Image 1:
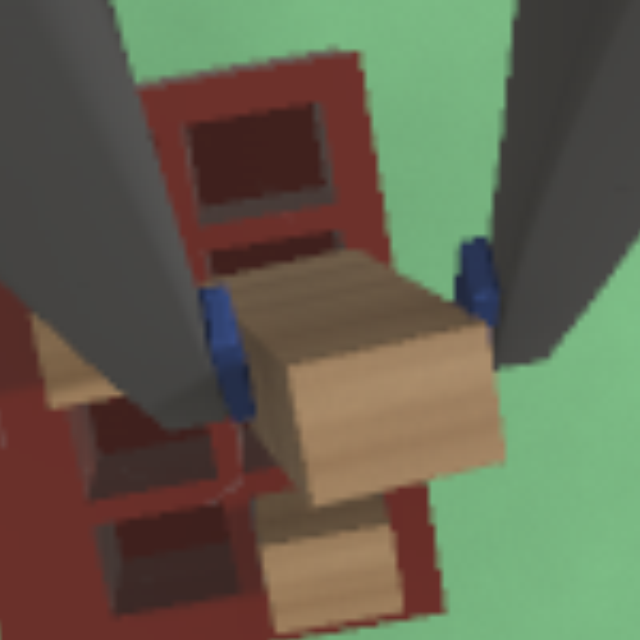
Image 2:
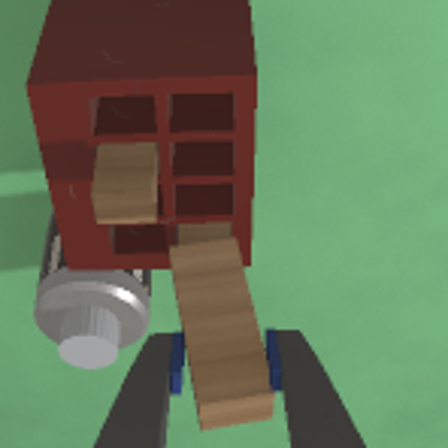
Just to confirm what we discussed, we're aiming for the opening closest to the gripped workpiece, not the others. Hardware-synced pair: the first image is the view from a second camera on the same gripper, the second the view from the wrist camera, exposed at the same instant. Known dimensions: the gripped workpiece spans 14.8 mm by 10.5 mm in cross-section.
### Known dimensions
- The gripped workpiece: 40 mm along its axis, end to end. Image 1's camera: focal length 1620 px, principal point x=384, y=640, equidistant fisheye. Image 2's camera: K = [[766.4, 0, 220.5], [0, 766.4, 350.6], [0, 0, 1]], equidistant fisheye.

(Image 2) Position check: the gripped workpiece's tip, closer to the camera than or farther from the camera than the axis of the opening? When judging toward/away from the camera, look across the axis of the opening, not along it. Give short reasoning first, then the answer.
Leading end at x=203, y=257, opening at x=202, y=158
Gap along the axis ≈ 37.2 mm
Pushed straight in, it lands at x=202, y=149
Its miss has a component of 9.6 px closer to the camera
Scale that way ≈ 2.93 px/mm
Offset = 9.6 / 2.93 = 3.3 mm
Answer: closer

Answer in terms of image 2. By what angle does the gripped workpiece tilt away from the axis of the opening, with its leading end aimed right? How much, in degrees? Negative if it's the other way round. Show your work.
Leading end at x=203, y=257
30 mm back along its center line: x=227, y=370
If it were straight, that would be at x=204, y=369
The difference has a component of 23.6 px right
At about 5.0 px/mm, that's 23.6 / 5.0 = 4.7 mm
Its rear end leans asin(4.7 / 30) = 9° that way, so its leading end points left
Answer: -9

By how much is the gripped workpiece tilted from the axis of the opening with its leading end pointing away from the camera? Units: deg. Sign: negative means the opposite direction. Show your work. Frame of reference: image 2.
Leading end at x=203, y=257
30 mm back along its center line: x=227, y=370
If it were straight, that would be at x=204, y=369
The difference has a component of 2.4 px farther from the camera
At about 2.75 px/mm, that's 2.4 / 2.75 = 0.9 mm
Its rear end leans asin(0.9 / 30) = 2° that way, so its leading end points closer to the camera
Answer: -2

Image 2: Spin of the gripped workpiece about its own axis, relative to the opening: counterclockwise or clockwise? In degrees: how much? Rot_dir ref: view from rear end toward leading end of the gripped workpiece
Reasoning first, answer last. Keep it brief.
Across its leading end, its midline runs from x=170, y=262 to x=235, y=252
Matched to the opening, that would run from x=170, y=261 to x=235, y=252
So it's rolled about 1° counterclockwise
Answer: counterclockwise, 1 degree
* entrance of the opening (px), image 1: x=280, y=290
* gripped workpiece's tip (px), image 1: x=288, y=317
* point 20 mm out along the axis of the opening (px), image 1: x=287, y=320
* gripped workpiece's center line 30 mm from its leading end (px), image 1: x=366, y=385
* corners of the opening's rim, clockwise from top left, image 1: x=202, y=252, x=341, y=228, x=357, y=328, x=221, y=352
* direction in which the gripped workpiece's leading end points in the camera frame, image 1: [-0.25, -0.36, 0.90]
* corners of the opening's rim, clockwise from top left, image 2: x=170, y=141, x=234, y=140, x=234, y=175, x=172, y=176
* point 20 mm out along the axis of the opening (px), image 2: x=203, y=213
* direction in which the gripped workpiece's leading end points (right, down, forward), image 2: [-0.18, -0.83, 0.54]
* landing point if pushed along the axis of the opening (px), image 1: x=276, y=263
